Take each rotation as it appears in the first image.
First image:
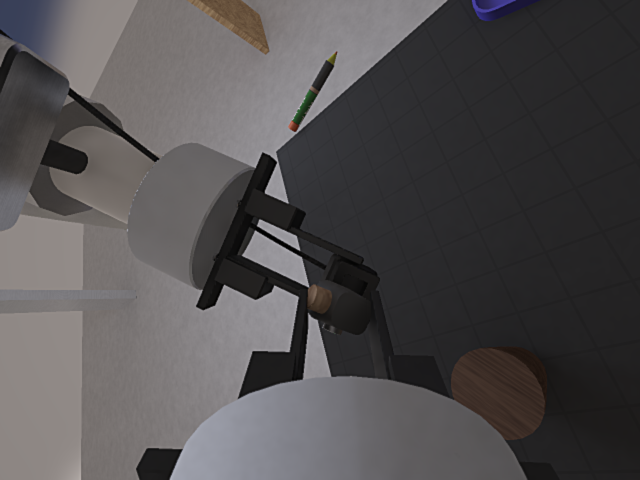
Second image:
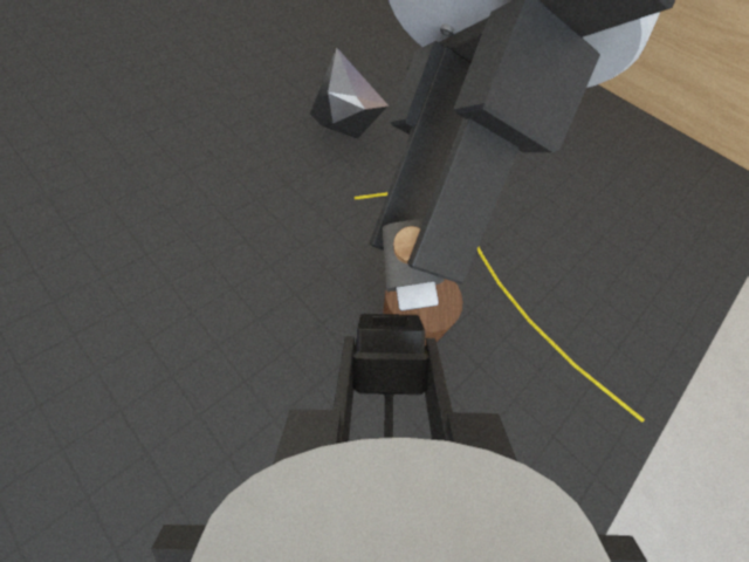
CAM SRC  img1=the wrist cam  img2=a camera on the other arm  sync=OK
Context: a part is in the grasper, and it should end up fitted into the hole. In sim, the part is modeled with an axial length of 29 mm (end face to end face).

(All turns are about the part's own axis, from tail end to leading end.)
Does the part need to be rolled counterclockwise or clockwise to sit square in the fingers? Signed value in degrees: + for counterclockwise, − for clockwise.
23
